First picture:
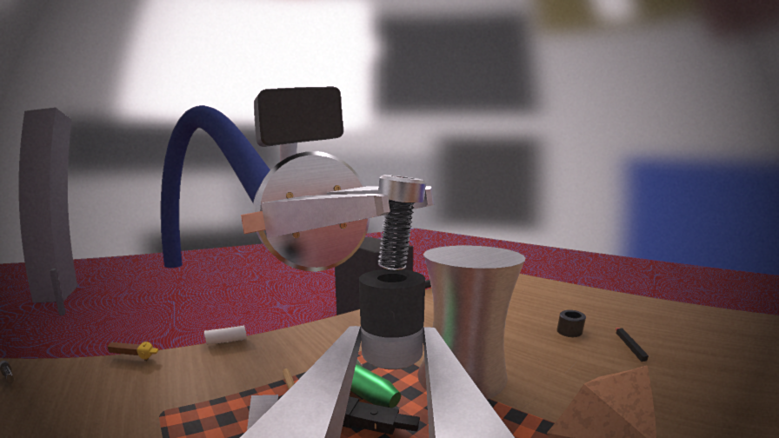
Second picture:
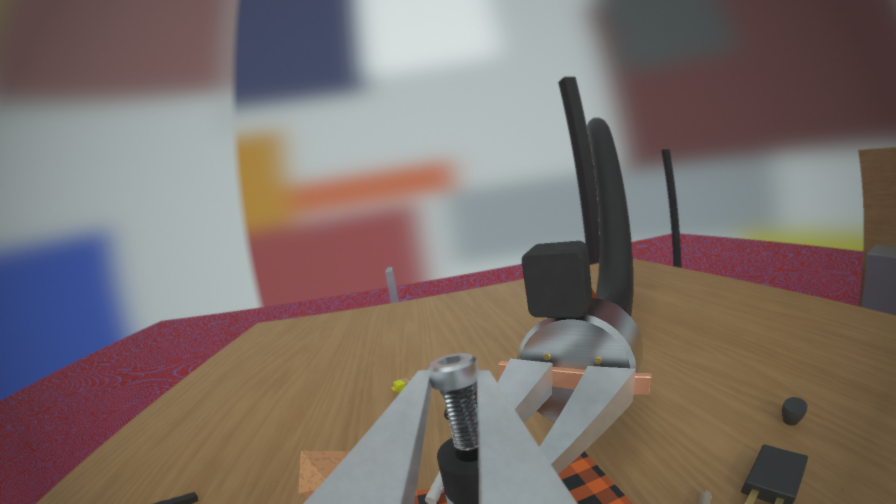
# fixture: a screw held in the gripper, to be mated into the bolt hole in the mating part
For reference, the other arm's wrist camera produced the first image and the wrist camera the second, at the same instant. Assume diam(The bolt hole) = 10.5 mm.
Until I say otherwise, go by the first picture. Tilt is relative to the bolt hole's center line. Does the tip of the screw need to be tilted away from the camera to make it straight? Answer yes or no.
no
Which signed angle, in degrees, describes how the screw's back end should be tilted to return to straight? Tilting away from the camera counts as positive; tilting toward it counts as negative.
+5°
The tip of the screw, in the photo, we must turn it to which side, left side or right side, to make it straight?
right
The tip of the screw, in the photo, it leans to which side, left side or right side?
left
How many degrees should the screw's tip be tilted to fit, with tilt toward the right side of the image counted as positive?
7°
